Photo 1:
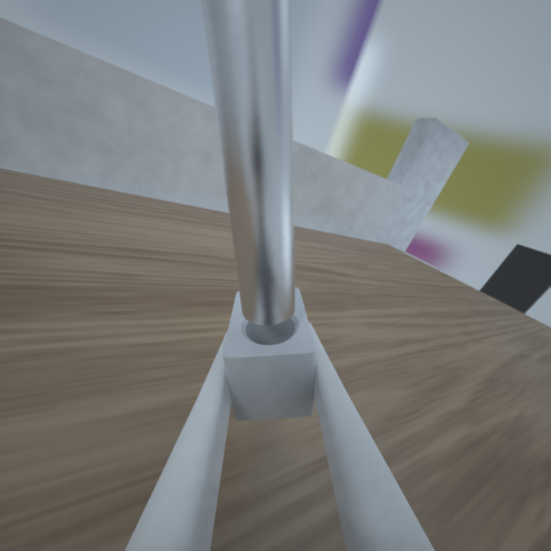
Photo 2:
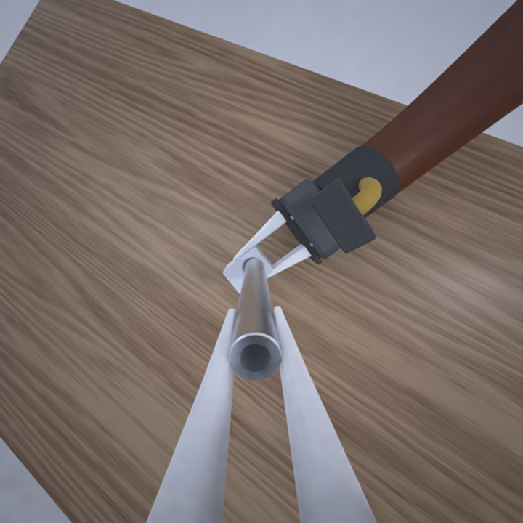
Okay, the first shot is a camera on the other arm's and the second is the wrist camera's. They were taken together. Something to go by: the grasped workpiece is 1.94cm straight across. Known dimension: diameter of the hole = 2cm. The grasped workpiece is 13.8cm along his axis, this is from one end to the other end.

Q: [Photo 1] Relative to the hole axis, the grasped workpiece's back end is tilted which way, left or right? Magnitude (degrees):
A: 0 degrees
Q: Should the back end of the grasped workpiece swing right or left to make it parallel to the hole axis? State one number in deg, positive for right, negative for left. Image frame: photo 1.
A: 0
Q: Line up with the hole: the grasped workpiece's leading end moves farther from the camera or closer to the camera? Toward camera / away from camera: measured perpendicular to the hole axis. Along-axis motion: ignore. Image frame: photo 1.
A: Farther
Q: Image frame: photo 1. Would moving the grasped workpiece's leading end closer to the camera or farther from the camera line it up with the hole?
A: Farther
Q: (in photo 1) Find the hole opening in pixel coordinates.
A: (270, 324)
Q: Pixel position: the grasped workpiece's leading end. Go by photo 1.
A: (268, 308)
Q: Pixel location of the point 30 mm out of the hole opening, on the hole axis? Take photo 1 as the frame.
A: (265, 253)
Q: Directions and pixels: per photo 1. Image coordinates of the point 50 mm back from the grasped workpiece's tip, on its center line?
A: (257, 155)
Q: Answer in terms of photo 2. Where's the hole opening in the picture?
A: (252, 267)
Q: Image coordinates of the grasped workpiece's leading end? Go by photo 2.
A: (254, 267)
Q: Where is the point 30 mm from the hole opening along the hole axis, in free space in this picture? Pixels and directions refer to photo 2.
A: (252, 275)
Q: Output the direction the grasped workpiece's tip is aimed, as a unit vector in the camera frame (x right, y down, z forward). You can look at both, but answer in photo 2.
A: [-0.01, -0.17, 0.98]
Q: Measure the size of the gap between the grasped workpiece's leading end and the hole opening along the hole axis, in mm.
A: 10.0 mm
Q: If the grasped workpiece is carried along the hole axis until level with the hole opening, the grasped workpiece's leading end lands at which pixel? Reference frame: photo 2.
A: (254, 265)
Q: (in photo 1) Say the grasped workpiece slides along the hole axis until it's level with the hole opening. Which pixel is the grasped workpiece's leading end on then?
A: (270, 329)
